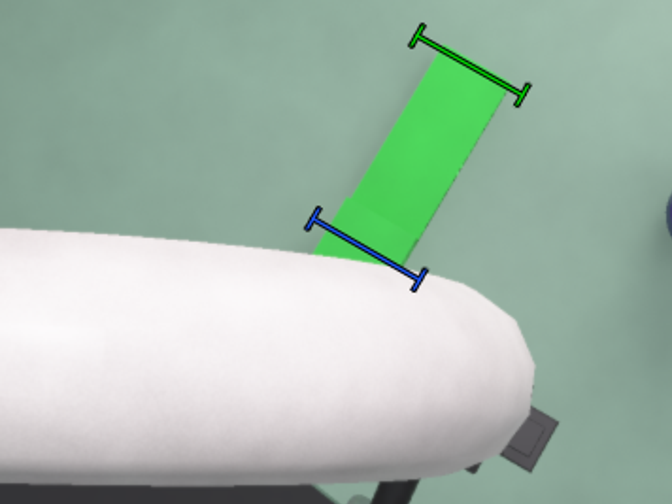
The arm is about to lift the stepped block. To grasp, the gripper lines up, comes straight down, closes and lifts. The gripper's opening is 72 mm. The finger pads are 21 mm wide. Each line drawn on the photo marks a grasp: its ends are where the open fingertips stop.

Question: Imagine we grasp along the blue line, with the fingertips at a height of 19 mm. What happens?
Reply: It's held firmly, and lifts cleanly.
